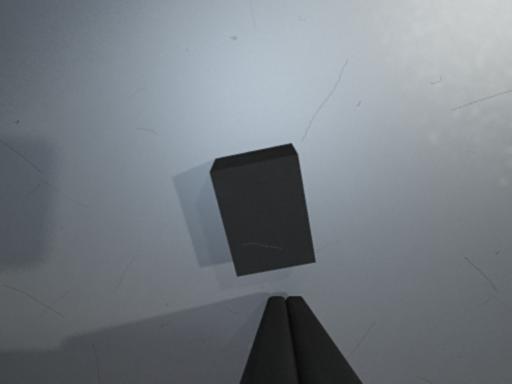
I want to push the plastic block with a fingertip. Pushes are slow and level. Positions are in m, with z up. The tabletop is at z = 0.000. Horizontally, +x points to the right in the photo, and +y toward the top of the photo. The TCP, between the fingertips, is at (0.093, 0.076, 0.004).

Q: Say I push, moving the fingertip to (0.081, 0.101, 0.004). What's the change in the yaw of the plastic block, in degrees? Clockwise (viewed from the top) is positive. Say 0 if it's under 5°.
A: 14

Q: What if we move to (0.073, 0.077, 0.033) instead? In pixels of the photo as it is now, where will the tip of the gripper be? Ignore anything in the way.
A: (221, 382)

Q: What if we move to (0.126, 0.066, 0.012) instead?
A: (385, 351)
